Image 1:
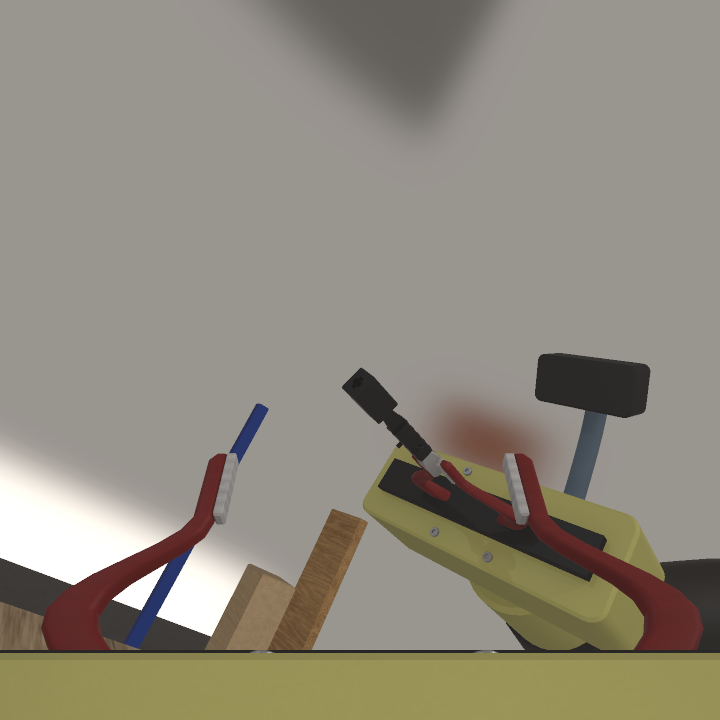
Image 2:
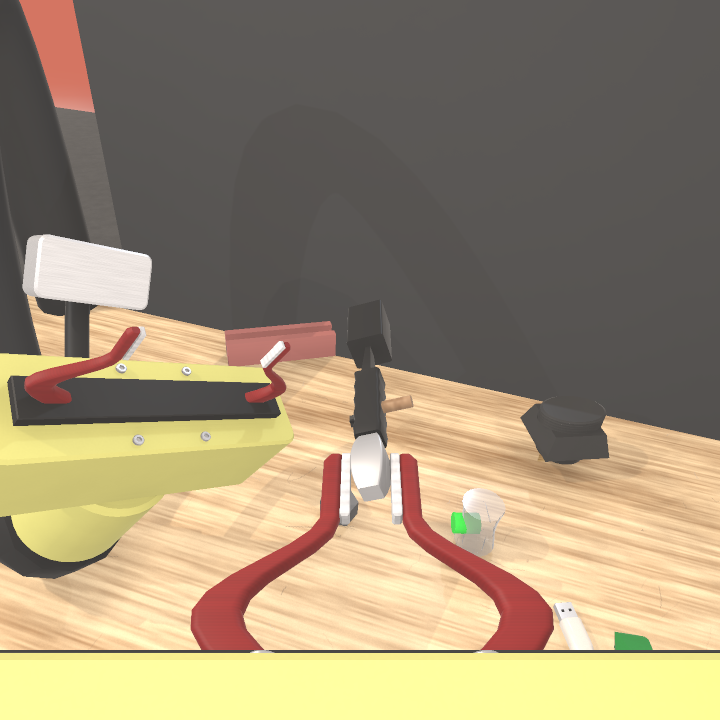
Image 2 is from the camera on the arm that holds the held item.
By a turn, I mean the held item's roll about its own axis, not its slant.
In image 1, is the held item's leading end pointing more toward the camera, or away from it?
Toward
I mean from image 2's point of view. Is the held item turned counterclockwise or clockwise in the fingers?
Counterclockwise
